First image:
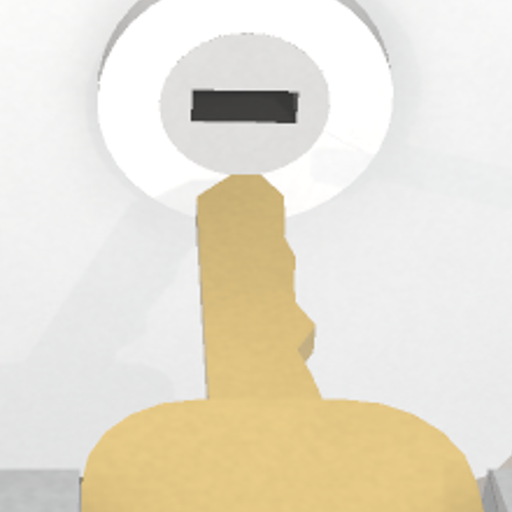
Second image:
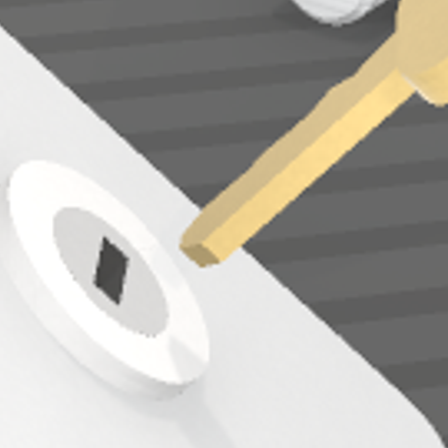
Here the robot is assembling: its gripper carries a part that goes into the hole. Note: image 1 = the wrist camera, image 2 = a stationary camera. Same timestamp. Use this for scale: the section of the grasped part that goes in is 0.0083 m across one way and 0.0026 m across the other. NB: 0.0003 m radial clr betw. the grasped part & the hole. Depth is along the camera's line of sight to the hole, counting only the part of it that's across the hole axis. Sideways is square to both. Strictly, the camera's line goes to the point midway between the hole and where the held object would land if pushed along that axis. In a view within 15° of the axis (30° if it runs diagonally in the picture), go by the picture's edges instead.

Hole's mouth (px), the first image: (244, 106)
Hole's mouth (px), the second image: (111, 270)
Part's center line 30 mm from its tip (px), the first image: (272, 451)
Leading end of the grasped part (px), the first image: (245, 187)
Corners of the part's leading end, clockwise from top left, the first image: (230, 174), (261, 174), (259, 200), (229, 200)
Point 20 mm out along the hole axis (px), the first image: (253, 254)
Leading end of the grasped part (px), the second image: (190, 251)
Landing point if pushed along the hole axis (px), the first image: (243, 141)
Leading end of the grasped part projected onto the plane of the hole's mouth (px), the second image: (139, 296)
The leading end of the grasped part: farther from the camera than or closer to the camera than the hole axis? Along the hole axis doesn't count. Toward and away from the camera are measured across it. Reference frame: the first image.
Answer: Farther
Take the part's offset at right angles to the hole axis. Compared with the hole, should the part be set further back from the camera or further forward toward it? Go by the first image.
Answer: Further forward
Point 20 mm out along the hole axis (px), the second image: (268, 130)
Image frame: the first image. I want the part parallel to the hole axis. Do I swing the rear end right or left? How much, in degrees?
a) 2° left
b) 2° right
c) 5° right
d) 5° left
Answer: a
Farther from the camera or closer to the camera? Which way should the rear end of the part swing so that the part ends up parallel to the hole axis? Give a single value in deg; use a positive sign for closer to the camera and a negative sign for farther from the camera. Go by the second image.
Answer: 2
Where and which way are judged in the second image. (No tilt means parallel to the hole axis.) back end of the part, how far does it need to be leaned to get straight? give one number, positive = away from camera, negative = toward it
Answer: -2°
